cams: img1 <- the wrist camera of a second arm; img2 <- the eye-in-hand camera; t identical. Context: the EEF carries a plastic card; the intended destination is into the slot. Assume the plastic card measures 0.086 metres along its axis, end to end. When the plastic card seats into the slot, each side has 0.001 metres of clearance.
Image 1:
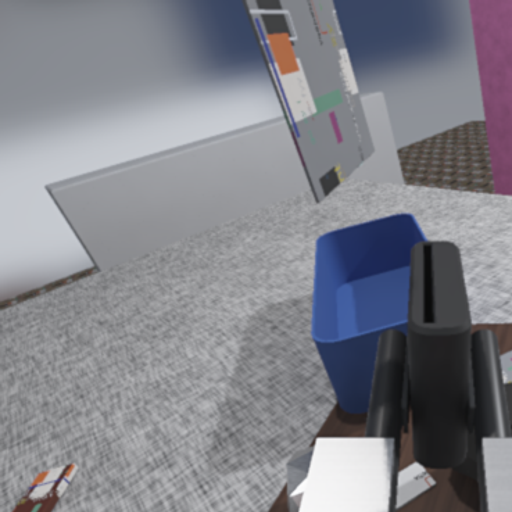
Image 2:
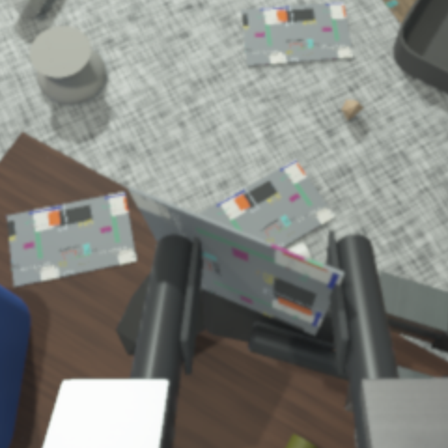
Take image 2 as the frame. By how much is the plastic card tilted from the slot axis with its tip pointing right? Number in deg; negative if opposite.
2
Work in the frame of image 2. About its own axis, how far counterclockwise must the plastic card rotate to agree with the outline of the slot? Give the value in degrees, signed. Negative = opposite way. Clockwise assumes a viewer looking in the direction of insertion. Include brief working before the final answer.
Across its tip, its midline runs from x=180, y=278 to x=311, y=332
Matched to the slot, that would run from x=176, y=290 to x=315, y=320
So it's rolled about 10° clockwise
Answer: 10
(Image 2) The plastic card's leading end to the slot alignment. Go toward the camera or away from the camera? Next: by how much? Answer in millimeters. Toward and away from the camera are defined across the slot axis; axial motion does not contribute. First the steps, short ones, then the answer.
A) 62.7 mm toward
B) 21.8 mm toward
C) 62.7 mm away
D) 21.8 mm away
Image 2: tip at x=245, y=305, slot at x=276, y=290
Image 1: tip at x=350, y=173, slot at x=427, y=276
Let g be the gap along the axis, d the offset away from image 2's camera, and s the offset to the right in image 2
s ≈ -11.0 mm
In image 2 it looks -7.1 mm out along the axis: 0.43 g + 0.9 d + 0.04 s = -7.1
In image 1 it looks 30.9 mm out along the axis: 0.9 g + 0.04 d - 0.43 s = 30.9
Solving: g = 30.0 mm, d = -21.8 mm
Answer: D
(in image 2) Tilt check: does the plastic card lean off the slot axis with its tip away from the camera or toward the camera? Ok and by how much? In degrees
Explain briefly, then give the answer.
Tip at x=245, y=305
50 mm back along its center line: x=240, y=269
If it were straight, that would be at x=250, y=235
The difference has a component of 32.9 px toward the camera
At about 3.06 px/mm, that's 32.9 / 3.06 = 10.8 mm
Its back end leans asin(10.8 / 50) = 12° that way, so its tip points away from the camera
Answer: away, 12°
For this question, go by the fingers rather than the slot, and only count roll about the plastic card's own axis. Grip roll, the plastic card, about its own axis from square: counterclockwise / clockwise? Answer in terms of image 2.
clockwise
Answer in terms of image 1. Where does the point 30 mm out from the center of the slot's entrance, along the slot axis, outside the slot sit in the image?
x=426, y=181
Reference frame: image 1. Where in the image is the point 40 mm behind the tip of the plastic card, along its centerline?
x=300, y=17
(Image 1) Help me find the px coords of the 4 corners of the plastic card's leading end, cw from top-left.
x=318, y=202, x=371, y=153, x=374, y=152, x=321, y=201
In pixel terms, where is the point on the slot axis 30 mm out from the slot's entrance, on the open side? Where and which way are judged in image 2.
x=281, y=256
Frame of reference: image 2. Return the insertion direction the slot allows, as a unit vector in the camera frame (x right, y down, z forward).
[-0.07, 0.50, 0.87]
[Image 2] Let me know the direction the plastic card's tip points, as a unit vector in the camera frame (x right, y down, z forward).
[-0.01, 0.30, 0.95]
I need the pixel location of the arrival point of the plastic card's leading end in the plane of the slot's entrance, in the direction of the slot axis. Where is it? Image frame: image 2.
x=243, y=335
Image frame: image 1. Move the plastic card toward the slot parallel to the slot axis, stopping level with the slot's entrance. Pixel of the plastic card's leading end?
x=359, y=266
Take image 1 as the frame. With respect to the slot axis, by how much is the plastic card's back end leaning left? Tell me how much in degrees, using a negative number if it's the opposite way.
12
